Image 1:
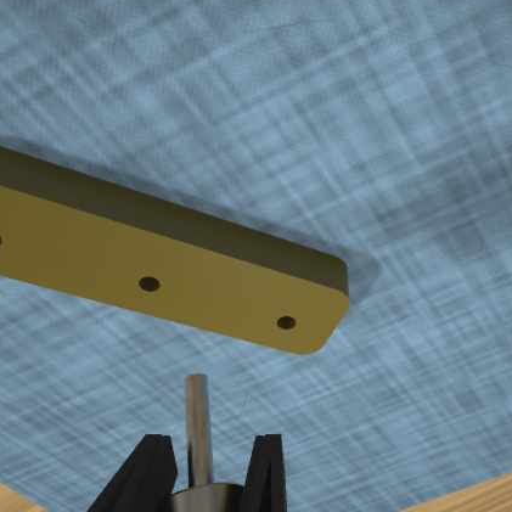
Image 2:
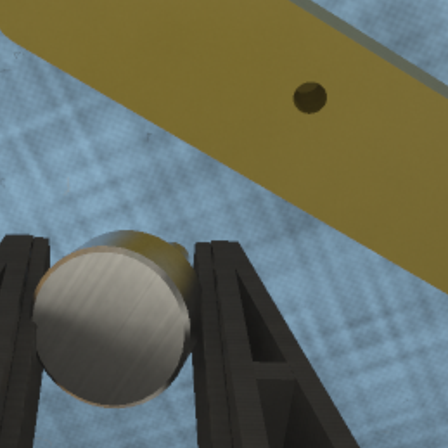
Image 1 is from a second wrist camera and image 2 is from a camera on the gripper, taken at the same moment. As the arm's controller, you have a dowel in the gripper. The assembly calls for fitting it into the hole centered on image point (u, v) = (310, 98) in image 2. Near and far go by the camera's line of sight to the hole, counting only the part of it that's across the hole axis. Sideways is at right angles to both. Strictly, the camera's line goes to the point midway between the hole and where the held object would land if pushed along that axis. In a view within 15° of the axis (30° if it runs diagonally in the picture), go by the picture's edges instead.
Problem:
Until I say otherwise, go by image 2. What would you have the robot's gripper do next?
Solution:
Tilt the dowel's rear end 7° to the right and 17° away from the viewer, pivoting on its tip. Move the dowel 21.3 mm to the right and 7.2 mm toward the viewer. Then guide it straight in.
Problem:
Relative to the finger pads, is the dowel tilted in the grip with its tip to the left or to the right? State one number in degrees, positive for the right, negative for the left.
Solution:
14
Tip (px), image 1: [195, 378]
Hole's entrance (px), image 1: [149, 284]
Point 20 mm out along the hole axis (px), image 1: [130, 345]
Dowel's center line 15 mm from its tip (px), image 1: [199, 454]
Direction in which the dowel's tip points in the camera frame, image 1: [-0.24, -0.75, 0.62]
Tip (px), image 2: [172, 259]
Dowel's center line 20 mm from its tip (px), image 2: [135, 298]
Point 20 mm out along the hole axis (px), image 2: [322, 142]
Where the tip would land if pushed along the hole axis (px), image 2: [183, 148]
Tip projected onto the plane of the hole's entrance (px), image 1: [220, 250]
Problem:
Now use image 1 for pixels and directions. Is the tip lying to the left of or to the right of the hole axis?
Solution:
Right
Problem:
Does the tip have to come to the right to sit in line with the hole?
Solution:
No
